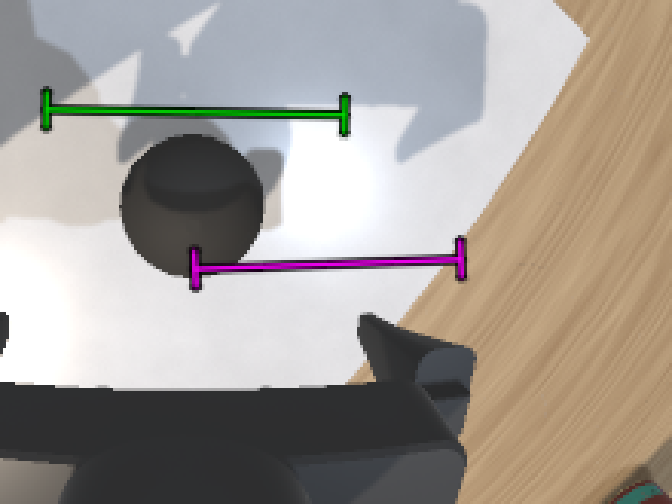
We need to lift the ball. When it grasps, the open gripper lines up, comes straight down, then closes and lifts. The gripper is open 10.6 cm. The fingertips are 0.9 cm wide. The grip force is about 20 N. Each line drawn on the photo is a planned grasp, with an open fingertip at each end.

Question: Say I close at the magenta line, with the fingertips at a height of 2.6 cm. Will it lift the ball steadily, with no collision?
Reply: No
